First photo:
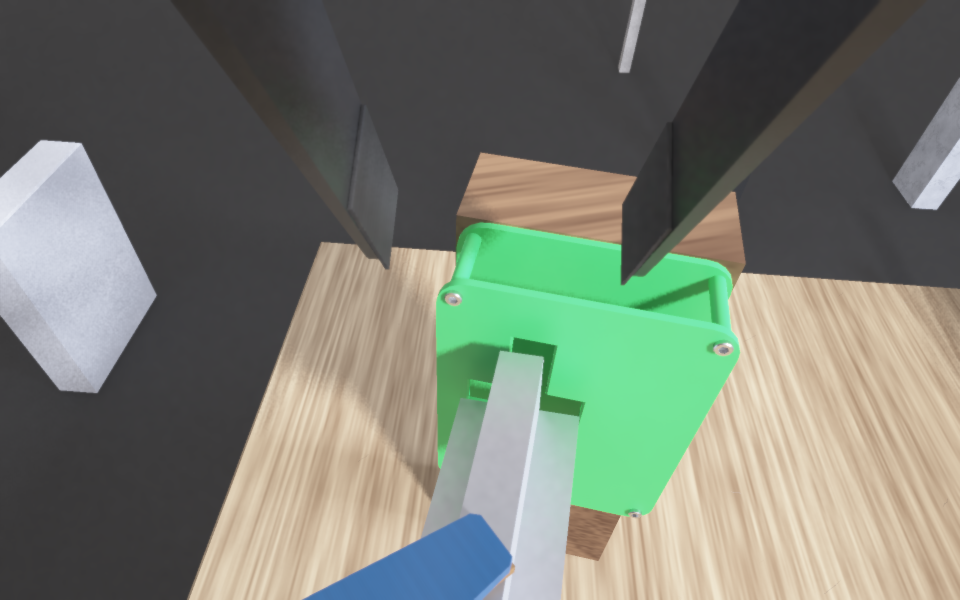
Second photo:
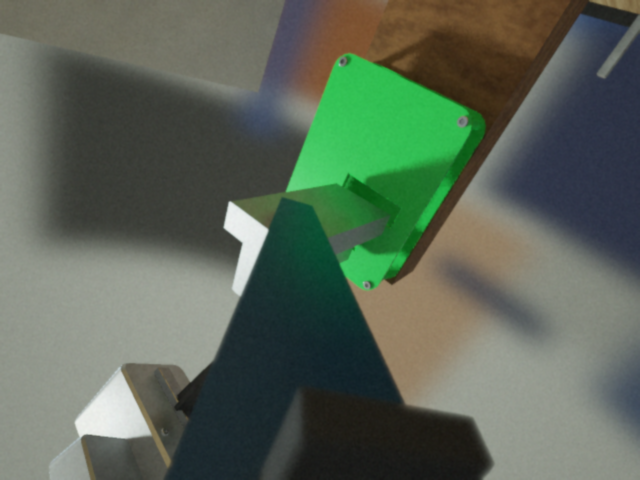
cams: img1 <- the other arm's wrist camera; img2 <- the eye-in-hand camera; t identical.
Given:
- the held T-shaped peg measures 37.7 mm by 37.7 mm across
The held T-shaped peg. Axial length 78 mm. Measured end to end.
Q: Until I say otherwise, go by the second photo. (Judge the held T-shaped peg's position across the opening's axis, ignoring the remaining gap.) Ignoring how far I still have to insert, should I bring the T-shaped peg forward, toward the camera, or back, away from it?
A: I should bring it forward.
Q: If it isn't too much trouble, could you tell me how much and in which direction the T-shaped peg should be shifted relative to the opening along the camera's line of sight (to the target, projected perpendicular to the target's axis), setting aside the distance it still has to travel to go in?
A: 2 mm toward the camera
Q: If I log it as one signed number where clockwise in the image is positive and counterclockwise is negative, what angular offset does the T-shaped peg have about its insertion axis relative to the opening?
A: -4°
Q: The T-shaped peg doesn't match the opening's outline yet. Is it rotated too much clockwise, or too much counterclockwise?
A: It's rotated too much counterclockwise.
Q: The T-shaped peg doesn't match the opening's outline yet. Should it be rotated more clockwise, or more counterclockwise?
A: It should be rotated more clockwise.
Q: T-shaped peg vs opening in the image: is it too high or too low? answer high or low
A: low
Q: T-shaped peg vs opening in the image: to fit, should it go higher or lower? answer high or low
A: high
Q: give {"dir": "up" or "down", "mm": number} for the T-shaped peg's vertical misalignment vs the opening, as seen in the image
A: {"dir": "down", "mm": 4}
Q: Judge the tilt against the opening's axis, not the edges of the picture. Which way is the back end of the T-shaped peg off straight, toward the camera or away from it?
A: Away from the camera, by 2°.
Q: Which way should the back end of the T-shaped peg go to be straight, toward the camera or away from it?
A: Toward the camera, by 2°.
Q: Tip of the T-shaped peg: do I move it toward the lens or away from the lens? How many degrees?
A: Away from the lens, 2°
